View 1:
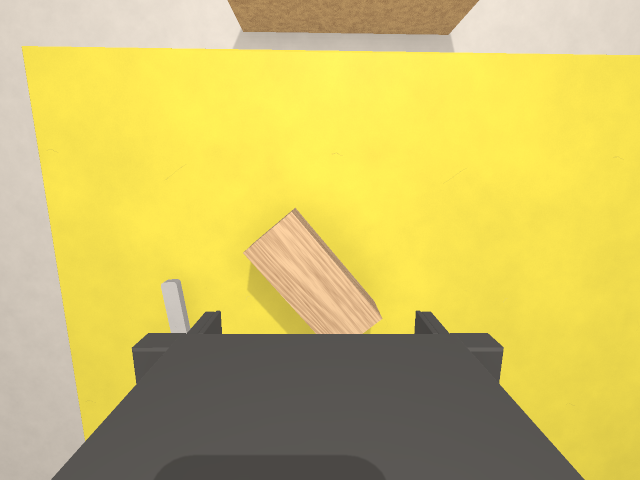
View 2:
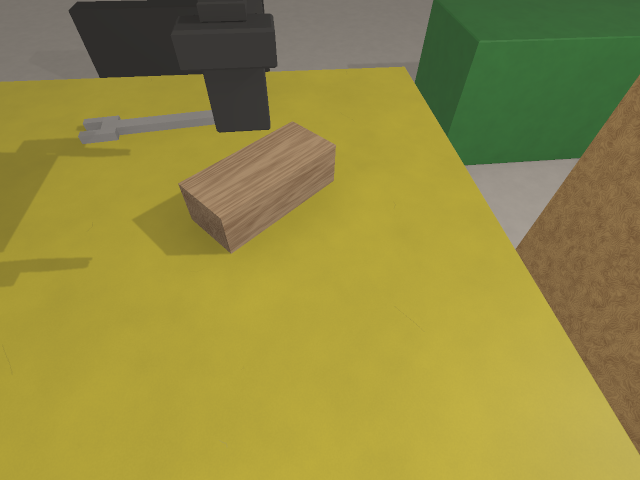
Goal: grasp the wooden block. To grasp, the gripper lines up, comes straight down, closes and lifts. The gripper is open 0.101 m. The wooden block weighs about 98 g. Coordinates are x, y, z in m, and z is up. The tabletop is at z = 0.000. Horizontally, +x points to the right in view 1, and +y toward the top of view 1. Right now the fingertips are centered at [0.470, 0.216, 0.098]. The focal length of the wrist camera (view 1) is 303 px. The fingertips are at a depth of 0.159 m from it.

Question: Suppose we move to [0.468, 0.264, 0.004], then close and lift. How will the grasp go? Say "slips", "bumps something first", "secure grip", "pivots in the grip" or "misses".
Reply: slips

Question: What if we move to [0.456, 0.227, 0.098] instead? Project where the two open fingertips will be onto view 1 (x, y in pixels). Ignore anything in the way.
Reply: [193, 311] and [388, 311]

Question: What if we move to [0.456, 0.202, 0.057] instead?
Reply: [221, 320] and [372, 320]

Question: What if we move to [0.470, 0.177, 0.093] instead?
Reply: [229, 391] and [407, 391]

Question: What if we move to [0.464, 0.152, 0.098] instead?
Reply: [218, 436] and [396, 435]

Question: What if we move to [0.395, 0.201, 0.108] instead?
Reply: [65, 368] and [267, 368]

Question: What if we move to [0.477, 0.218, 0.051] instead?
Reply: [254, 294] and [403, 294]

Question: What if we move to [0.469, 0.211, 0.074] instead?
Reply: [231, 320] and [398, 320]
